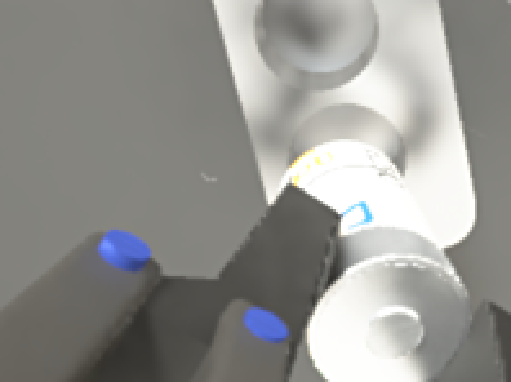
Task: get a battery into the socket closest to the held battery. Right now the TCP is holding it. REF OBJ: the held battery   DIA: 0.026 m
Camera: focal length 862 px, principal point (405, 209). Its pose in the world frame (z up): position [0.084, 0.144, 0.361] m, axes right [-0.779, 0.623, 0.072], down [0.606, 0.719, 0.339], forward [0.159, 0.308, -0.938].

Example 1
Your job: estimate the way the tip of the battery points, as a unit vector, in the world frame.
[0.06, -0.16, -0.98]
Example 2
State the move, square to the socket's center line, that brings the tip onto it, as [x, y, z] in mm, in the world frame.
[-2.2, -0.3, 0.0]
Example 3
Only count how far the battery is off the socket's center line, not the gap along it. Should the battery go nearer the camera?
Yes
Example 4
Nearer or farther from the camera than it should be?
farther
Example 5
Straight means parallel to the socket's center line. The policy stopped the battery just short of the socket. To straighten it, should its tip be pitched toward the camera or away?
Its tip should be pitched away from the camera.
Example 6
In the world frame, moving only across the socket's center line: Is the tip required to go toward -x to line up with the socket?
yes
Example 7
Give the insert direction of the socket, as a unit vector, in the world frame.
[0.00, 0.00, -1.00]
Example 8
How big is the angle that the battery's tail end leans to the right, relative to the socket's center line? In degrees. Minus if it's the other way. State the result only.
9
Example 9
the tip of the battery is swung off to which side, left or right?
left
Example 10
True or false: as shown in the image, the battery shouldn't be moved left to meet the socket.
True
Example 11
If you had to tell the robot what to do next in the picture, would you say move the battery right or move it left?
I'd say move it right.
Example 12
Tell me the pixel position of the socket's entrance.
(347, 161)
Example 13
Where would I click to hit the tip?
(341, 200)
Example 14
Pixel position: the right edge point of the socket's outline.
(406, 160)
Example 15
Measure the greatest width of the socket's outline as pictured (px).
118 px
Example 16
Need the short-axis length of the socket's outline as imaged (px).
113 px
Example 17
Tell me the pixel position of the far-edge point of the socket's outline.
(348, 216)
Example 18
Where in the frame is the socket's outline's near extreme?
(346, 103)
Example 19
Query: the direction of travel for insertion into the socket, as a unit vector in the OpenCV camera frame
[-0.07, -0.34, 0.94]
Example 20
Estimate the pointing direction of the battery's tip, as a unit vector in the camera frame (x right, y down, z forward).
[-0.22, -0.41, 0.88]
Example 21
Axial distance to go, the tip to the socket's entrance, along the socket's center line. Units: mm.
23 mm
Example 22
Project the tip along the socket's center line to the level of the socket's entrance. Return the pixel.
(341, 168)
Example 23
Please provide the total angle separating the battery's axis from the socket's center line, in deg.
10 degrees
